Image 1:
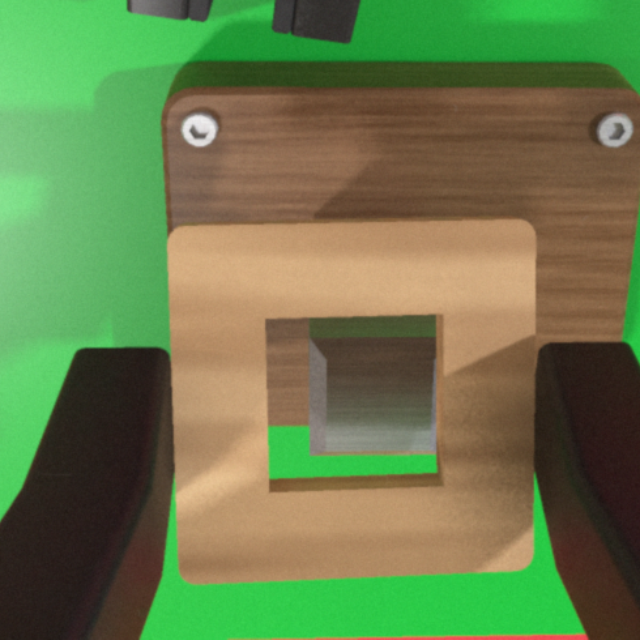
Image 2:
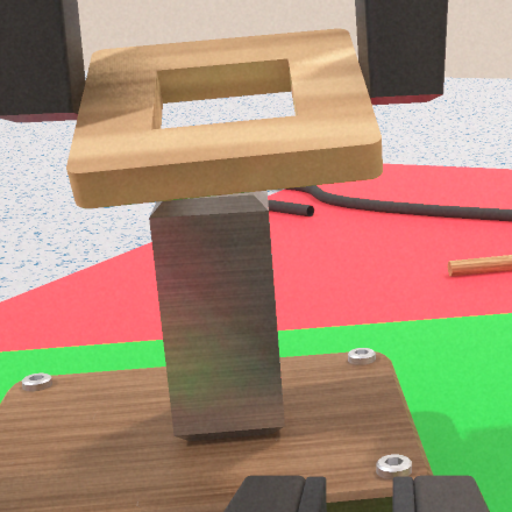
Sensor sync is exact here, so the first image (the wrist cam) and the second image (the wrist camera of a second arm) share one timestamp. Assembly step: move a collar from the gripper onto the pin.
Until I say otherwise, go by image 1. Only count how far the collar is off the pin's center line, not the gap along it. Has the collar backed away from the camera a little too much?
No

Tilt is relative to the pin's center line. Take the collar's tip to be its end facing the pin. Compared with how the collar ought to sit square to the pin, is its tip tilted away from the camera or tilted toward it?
Away from the camera

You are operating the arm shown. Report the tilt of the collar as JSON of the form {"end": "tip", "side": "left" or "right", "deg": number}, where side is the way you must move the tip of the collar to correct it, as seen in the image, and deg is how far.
{"end": "tip", "side": "right", "deg": 4.2}

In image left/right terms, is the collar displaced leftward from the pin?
Yes
